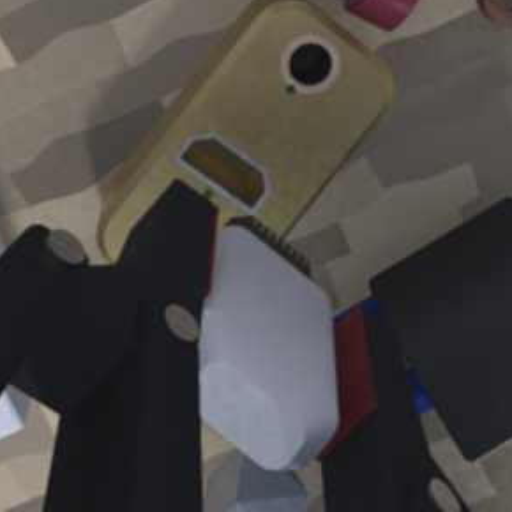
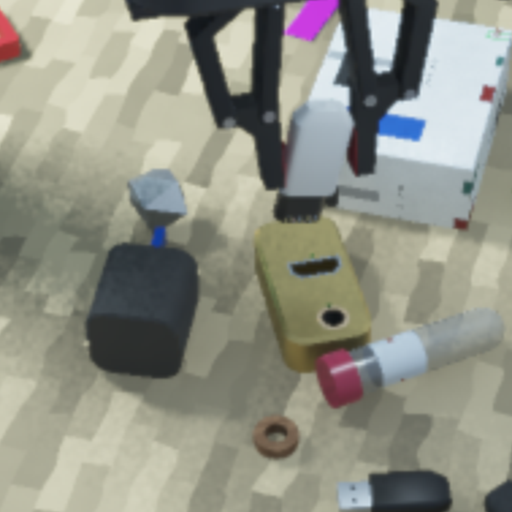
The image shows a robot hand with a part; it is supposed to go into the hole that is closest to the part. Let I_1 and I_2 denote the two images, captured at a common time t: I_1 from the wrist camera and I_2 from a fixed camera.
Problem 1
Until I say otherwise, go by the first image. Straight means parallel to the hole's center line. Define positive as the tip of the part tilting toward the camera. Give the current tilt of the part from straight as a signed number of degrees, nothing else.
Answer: -9

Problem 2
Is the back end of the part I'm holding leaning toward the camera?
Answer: Yes.

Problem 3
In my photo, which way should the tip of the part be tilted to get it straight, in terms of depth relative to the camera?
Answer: Toward the camera

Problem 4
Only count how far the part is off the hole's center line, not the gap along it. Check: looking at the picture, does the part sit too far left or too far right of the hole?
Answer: Too far right

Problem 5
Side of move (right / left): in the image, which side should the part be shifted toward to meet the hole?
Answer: Left

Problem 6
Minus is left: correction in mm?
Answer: -4.2 mm

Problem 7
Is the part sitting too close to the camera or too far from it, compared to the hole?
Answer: Too far

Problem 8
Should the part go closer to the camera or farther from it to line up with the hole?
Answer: Closer

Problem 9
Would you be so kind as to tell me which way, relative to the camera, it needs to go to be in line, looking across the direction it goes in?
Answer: Toward the camera

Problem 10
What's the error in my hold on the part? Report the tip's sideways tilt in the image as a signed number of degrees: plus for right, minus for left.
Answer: 8°
